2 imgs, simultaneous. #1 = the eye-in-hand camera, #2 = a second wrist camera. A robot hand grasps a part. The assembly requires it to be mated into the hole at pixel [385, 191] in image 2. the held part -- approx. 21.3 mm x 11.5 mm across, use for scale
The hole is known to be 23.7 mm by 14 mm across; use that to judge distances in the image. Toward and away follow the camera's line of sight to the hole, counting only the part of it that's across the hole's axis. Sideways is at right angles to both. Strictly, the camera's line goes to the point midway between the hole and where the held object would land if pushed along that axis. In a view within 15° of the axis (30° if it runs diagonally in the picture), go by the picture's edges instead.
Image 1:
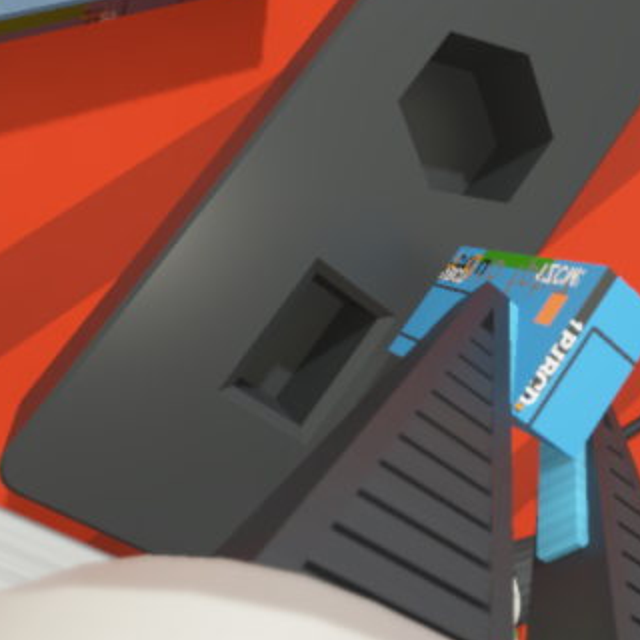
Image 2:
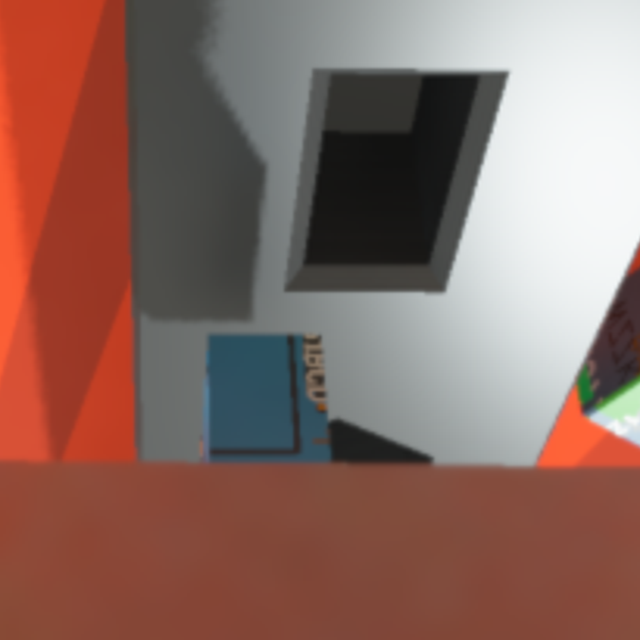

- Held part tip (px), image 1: x=450, y=316
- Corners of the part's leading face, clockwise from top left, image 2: x=207, y=332, x=321, y=334, x=298, y=460, x=200, y=459
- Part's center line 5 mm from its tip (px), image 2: x=258, y=437
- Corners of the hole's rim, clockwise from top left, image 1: x=320, y=273, x=382, y=319, x=303, y=430, x=234, y=388
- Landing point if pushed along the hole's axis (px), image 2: x=253, y=317
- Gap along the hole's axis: 12.2 mm
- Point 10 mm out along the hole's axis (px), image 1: x=327, y=363

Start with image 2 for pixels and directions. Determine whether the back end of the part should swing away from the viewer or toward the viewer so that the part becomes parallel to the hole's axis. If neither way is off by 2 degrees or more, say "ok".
ok

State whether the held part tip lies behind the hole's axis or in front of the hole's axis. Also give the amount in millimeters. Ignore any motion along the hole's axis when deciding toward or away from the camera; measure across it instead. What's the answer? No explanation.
Behind, 15.7 mm

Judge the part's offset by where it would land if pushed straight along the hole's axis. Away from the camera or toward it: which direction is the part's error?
Away from the camera.
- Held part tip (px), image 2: x=256, y=401
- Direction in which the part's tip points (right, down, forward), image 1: [-0.48, -0.16, 0.86]
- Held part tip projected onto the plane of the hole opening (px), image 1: x=423, y=307

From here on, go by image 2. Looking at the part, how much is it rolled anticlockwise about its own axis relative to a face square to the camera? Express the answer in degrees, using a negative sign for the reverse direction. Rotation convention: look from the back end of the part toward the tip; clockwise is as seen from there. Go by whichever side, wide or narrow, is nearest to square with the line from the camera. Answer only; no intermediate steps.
-6
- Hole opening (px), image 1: x=311, y=352
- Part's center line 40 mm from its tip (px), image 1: x=579, y=360

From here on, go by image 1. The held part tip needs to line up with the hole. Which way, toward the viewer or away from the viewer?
Toward

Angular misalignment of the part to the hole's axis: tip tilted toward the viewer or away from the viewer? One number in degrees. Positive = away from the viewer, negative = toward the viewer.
0

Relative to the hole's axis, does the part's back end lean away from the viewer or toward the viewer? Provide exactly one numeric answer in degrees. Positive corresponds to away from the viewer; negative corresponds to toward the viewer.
0
